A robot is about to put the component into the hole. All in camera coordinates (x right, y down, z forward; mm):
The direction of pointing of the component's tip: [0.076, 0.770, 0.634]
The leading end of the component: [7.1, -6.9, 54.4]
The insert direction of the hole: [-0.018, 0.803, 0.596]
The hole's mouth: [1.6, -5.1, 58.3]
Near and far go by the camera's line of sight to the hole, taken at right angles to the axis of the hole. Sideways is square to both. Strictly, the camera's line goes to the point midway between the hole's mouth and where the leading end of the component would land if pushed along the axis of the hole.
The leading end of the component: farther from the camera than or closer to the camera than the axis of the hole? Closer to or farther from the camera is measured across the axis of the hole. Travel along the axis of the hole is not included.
Closer

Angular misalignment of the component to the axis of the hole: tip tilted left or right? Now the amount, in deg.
Right, 5°

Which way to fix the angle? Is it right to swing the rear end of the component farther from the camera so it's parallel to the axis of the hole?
Yes

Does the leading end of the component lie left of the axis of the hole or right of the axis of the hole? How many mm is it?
Right, 5.6 mm
